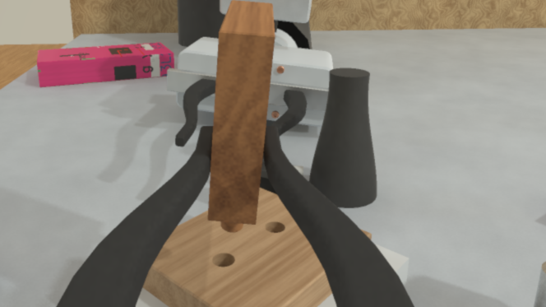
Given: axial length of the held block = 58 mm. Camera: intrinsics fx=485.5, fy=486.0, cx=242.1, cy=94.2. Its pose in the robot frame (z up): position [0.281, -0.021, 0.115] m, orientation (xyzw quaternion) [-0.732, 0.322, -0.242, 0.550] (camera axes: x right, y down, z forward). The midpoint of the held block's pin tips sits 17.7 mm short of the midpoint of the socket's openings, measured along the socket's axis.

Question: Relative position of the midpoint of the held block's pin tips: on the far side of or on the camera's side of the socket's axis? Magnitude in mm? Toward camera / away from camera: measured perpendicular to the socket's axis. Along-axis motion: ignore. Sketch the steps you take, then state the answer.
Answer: Tip at [234, 201], socket at [250, 242]
Gap along the axis ≈ 17.7 mm
Pushed straight in, it lands at [234, 252]
Its miss has a component of 9.9 px towards the camera
Scale that way ≈ 1.81 px/mm
Offset = 9.9 / 1.81 = 5.5 mm
Answer: 5.5 mm to the camera's side
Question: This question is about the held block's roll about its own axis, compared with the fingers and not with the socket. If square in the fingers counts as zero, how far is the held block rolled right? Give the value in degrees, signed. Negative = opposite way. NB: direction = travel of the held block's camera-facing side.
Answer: -3
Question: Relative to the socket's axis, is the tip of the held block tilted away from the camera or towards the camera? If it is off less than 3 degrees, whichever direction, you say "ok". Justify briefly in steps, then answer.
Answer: If it were straight, the held block would be seen about 61° from end-on
It's seen about 57° from end-on
Its top leans 61 - 57 = 4° towards the camera, so its tip points away from the camera
Answer: Away
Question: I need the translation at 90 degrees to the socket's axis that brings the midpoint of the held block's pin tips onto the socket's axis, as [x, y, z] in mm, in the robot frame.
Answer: [7.5, -0.1, 0.0]
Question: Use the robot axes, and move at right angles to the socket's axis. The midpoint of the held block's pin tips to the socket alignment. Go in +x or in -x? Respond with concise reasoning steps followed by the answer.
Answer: Move right ≈ 5.1 mm, along [0.67, -0.74, 0.00]
Move away from the camera ≈ 5.5 mm, along [0.74, 0.67, 0.00]
x: 5.1 × 0.67 + 5.5 × 0.74 = 7.5 mm
Answer: +x
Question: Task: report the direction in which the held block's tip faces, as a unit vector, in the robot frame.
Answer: [0.01, 0.11, -0.99]
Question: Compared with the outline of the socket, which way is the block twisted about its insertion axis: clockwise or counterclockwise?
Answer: It's twisted counterclockwise.
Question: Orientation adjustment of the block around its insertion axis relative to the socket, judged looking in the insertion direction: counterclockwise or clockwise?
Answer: clockwise
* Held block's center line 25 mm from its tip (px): [240, 127]
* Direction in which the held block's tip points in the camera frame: [-0.08, 0.93, 0.35]
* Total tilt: 6 degrees
